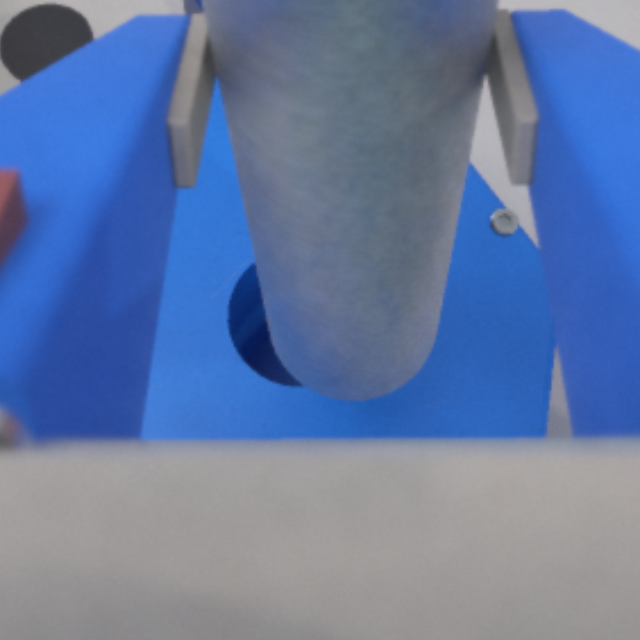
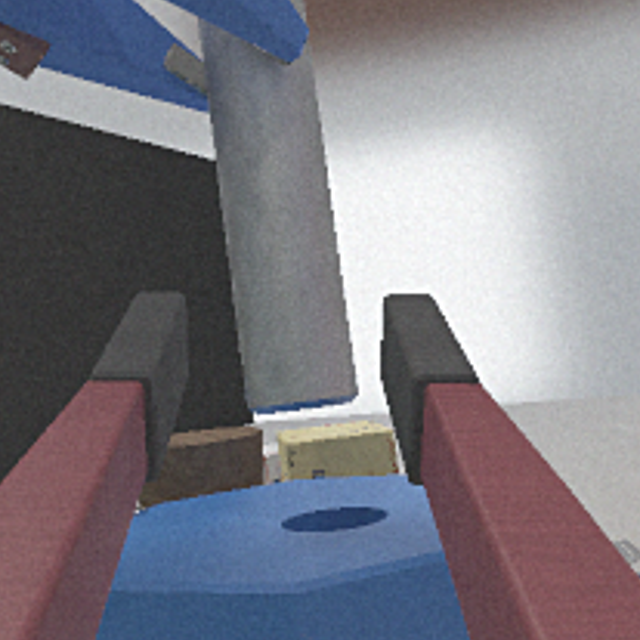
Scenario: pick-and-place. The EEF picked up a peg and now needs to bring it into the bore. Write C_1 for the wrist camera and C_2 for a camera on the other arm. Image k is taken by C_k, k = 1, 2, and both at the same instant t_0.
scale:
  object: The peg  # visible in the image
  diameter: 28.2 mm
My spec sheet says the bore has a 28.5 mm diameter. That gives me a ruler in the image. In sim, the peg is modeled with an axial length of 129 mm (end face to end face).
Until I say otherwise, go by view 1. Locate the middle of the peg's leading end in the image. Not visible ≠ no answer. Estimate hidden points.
(352, 320)
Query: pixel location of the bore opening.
(300, 314)
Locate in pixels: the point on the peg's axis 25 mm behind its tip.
(352, 265)
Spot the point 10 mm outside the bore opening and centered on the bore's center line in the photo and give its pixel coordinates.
(301, 298)
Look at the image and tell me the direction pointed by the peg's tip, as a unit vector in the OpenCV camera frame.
[0.03, 0.49, 0.87]
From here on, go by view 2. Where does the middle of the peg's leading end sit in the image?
(304, 408)
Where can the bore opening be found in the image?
(334, 519)
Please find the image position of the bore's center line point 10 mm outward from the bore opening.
(329, 481)
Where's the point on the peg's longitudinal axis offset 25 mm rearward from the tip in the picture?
(290, 310)
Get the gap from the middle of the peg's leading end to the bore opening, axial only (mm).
30.7
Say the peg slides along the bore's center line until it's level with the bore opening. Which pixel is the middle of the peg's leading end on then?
(318, 531)
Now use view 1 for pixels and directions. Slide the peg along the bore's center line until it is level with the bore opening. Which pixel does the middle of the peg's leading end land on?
(343, 369)
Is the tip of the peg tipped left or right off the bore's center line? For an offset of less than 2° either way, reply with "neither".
right
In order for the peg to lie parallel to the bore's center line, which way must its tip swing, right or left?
left
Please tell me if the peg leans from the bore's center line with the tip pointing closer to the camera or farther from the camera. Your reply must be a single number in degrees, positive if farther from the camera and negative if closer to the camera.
-1
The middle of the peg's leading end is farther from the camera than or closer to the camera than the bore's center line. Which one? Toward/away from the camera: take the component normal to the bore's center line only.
closer
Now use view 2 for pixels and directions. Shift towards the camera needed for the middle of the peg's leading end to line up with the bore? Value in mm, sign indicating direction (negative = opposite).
-13.0
